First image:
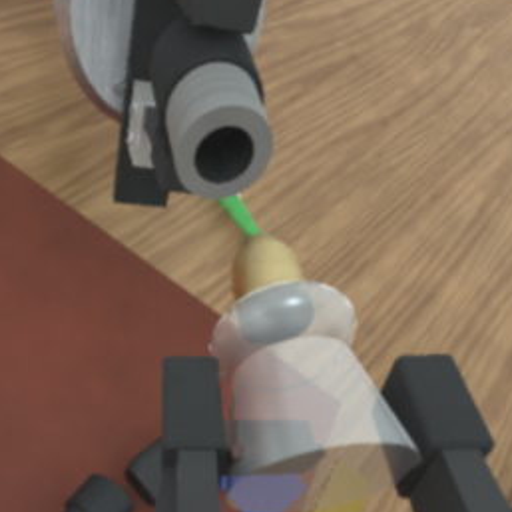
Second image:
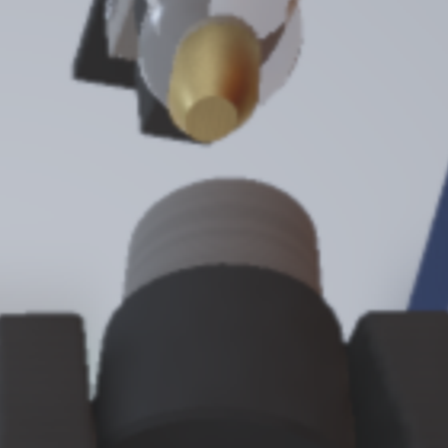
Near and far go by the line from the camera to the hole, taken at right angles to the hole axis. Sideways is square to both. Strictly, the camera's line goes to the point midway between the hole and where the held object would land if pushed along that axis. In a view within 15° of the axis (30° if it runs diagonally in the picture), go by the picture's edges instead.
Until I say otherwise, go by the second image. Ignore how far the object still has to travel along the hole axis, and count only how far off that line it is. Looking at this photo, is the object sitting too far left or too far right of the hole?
It's sitting too far left.
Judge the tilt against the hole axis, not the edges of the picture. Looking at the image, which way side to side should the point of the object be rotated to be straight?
Right
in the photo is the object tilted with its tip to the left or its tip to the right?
left
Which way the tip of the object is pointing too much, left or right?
It points too much to the left.
